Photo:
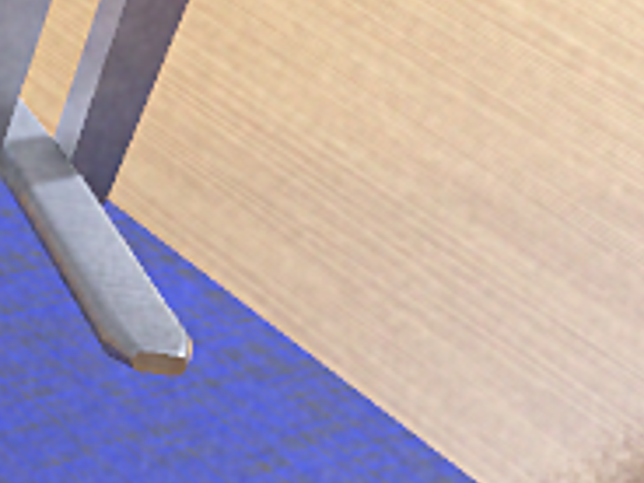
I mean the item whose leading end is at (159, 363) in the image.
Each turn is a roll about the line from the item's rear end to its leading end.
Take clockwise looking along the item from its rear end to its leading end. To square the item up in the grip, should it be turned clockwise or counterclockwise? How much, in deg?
3° counterclockwise
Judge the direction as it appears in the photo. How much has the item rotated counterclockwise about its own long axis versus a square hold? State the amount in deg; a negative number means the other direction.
3
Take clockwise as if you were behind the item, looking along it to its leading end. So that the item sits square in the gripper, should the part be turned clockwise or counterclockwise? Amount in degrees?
3° counterclockwise
